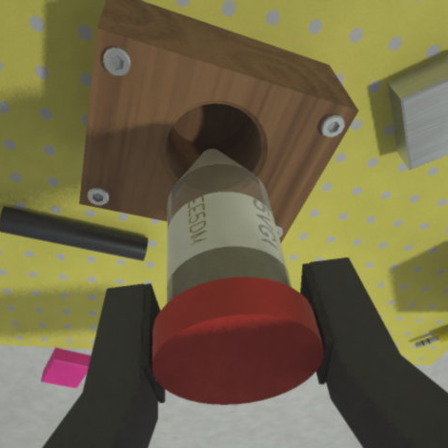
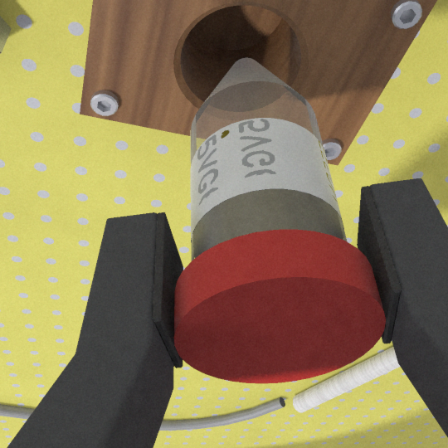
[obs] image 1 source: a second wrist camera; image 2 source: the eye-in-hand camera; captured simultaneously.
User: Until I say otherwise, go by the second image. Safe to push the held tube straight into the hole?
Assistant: Yes. It's lined up and straight, so push it straight in.
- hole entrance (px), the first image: (214, 154)
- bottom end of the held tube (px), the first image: (211, 158)
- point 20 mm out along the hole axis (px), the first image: (219, 195)
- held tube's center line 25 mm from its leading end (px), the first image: (218, 212)
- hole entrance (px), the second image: (241, 66)
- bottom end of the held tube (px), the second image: (245, 70)
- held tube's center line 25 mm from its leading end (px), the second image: (254, 140)
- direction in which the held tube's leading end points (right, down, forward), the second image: [-0.07, -0.75, 0.65]
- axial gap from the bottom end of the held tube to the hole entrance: 2 mm
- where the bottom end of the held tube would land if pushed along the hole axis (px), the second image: (245, 65)
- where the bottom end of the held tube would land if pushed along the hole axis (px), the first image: (211, 155)
